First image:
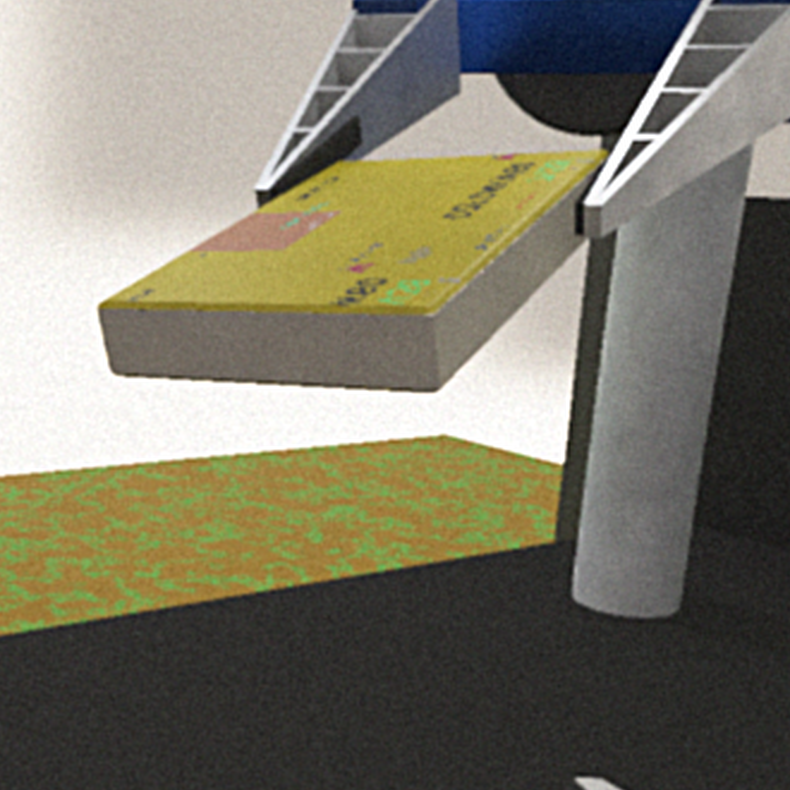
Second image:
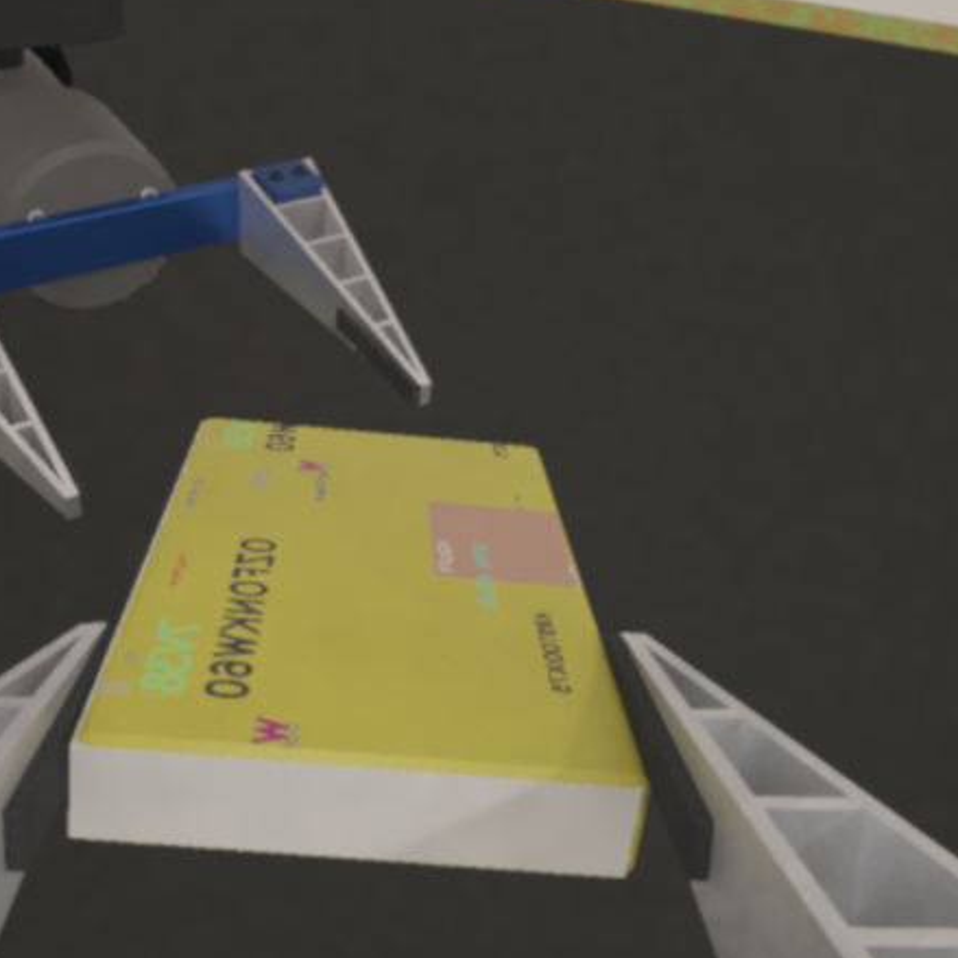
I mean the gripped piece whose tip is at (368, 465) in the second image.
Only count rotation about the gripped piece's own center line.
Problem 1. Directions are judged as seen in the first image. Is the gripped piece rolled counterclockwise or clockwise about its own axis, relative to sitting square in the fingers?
Counterclockwise
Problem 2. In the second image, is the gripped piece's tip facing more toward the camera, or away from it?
Away
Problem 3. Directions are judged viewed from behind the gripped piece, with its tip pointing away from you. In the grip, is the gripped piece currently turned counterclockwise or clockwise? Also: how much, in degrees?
4° clockwise
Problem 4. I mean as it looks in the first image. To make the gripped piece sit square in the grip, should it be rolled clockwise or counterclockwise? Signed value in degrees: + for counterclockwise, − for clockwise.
-4
